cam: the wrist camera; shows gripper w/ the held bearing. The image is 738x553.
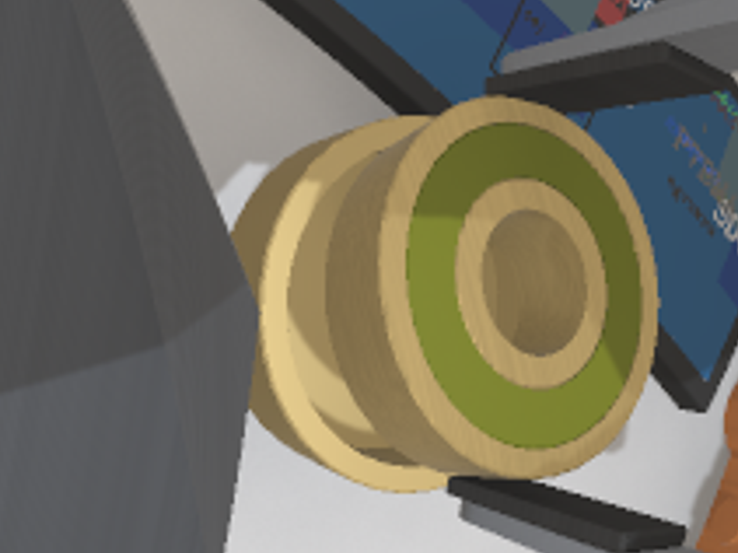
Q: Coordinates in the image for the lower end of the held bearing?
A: (471, 299)

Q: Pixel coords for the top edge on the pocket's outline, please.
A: (433, 143)

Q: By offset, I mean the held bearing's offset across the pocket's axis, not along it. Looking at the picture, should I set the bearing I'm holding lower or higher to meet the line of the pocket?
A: lower

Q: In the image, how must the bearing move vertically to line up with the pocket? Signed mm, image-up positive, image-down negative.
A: -1 mm

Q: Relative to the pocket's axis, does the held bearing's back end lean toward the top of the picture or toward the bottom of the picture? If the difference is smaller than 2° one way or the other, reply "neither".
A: Up

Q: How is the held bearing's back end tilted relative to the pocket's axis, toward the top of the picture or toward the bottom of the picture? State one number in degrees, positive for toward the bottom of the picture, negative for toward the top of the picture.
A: -10

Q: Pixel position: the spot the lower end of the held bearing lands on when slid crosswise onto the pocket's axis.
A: (474, 309)

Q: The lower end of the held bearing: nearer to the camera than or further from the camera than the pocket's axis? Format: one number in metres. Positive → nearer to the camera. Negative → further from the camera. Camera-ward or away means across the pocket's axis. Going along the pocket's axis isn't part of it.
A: 0.001

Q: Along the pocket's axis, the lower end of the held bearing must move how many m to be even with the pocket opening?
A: 0.011 m

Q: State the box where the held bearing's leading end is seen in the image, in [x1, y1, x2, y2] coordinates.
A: [325, 130, 591, 475]

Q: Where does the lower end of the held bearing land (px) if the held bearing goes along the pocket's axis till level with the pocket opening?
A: (425, 296)

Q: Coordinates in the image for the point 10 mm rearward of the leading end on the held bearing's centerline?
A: (519, 286)

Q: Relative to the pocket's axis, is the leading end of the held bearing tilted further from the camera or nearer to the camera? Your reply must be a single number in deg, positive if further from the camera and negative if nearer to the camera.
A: -1

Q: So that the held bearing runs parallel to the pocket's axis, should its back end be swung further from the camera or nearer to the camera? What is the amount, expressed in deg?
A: Nearer, 1°
